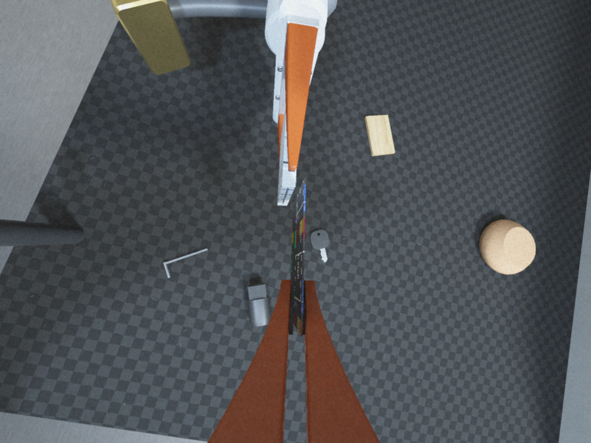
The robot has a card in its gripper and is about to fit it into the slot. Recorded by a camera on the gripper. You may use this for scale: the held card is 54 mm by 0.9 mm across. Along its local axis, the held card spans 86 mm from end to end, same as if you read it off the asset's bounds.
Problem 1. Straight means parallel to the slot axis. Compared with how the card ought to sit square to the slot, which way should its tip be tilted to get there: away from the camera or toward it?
Toward it
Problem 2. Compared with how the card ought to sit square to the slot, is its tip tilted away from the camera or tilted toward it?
Away from the camera
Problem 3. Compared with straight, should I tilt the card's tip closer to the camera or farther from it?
Closer to the camera.
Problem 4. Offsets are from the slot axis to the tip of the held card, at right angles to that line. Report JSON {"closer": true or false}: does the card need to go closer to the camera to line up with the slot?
{"closer": false}
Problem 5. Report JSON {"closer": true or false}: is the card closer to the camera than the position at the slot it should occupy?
{"closer": true}
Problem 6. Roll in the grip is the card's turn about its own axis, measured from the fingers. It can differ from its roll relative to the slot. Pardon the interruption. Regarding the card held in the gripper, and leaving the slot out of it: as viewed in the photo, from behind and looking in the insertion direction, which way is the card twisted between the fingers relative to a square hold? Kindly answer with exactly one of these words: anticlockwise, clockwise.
clockwise
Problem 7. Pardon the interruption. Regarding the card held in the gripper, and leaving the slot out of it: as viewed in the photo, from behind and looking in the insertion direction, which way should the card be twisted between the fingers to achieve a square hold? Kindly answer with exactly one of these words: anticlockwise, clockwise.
anticlockwise
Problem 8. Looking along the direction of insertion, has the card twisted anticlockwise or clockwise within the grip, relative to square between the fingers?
clockwise
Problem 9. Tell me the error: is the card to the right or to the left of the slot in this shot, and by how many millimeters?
To the right, 10.1 millimeters
